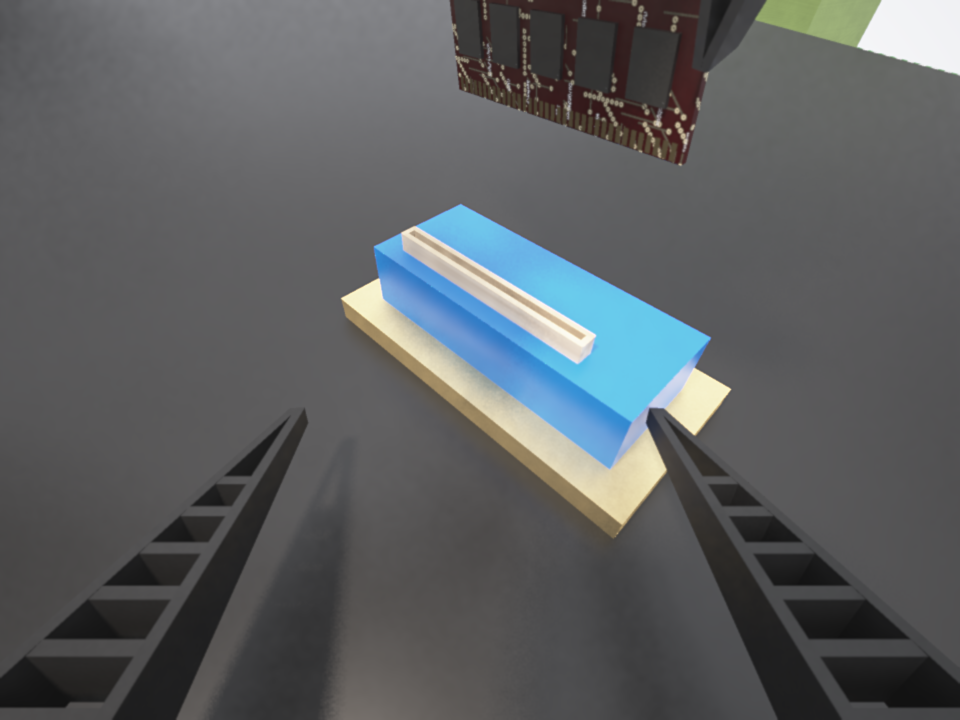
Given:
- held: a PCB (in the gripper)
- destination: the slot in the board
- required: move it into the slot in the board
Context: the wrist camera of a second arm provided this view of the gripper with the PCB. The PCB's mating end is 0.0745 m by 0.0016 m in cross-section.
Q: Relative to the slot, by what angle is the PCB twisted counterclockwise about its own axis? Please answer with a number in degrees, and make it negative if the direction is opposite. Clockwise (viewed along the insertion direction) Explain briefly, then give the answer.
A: Across its lower end, its midline runs from (464, 90) to (676, 162)
Matched to the slot, that would run from (454, 94) to (687, 156)
So it's rolled about 6° clockwise
Answer: -6
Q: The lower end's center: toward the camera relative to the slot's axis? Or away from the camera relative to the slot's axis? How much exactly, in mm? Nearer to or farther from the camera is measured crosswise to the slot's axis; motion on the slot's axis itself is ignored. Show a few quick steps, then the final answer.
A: Lower end at (552, 120), slot at (487, 278)
Gap along the axis ≈ 47.0 mm
Pushed straight in, it lands at (532, 274)
Its miss has a component of 7.9 px away from the camera
Scale that way ≈ 1.89 px/mm
Offset = 7.9 / 1.89 = 4.2 mm
Answer: 4.2 mm away
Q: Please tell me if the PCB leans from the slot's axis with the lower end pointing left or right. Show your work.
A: Lower end at (552, 120)
20 mm back along its center line: (555, 23)
If it were straight, that would be at (565, 22)
The difference has a component of 10.0 px left
At about 4.63 px/mm, that's 10.0 / 4.63 = 2.2 mm
Its top leans asin(2.2 / 20) = 6° that way, so its lower end points right
Answer: right
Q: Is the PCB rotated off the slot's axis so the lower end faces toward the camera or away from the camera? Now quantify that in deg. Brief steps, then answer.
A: Lower end at (552, 120)
20 mm back along its center line: (555, 23)
If it were straight, that would be at (565, 22)
The difference has a component of 0.4 px toward the camera
At about 1.13 px/mm, that's 0.4 / 1.13 = 0.4 mm
Its top leans asin(0.4 / 20) = 1° that way, so its lower end points away from the camera
Answer: 1° away
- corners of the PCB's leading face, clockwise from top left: (462, 91), (466, 89), (679, 161), (674, 164)
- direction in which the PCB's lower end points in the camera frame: [0.09, 0.66, 0.75]
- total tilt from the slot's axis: 6°
